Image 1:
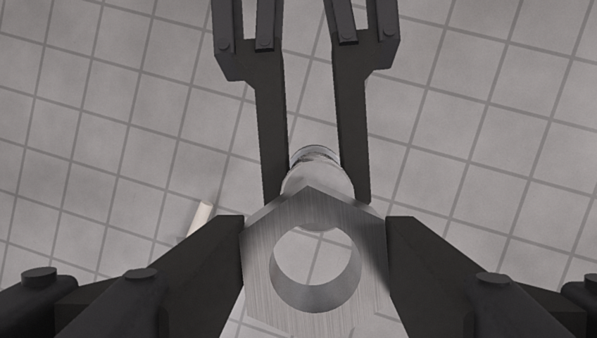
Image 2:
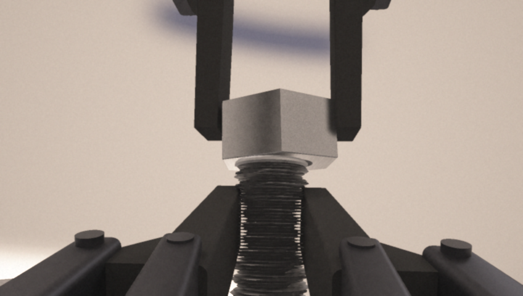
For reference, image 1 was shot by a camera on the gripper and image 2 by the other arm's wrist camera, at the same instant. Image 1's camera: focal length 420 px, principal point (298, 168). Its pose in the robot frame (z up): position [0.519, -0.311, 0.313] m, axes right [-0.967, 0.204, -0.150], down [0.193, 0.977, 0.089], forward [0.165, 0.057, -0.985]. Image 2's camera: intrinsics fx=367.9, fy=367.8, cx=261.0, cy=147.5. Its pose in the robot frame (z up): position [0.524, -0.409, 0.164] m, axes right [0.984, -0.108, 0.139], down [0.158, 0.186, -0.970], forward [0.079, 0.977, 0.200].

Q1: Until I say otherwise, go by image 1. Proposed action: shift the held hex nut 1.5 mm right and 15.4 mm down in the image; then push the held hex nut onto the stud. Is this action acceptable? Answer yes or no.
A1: No. That move goes the wrong way. Move the held hex nut 1.5 mm right and 15.4 mm up in the image. Then push it straight on.
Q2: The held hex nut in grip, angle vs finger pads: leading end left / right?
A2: Left
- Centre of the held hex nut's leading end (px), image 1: (312, 247)
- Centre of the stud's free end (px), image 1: (317, 197)
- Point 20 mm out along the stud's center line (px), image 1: (318, 209)
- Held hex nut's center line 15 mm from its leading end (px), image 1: (314, 262)
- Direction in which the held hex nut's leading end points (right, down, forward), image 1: [0.00, -0.09, 1.00]
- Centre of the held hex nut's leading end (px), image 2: (278, 164)
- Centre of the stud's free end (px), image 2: (271, 161)
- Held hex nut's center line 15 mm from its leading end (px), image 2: (277, 124)
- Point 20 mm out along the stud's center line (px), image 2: (272, 102)
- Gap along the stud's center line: 1.8 mm
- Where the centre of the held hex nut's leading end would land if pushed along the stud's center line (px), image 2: (278, 169)
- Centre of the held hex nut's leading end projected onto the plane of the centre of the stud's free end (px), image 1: (312, 245)
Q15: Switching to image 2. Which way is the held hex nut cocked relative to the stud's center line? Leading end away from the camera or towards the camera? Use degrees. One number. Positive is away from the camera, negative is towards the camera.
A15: 0
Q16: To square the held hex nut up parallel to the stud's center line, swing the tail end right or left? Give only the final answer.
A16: Right
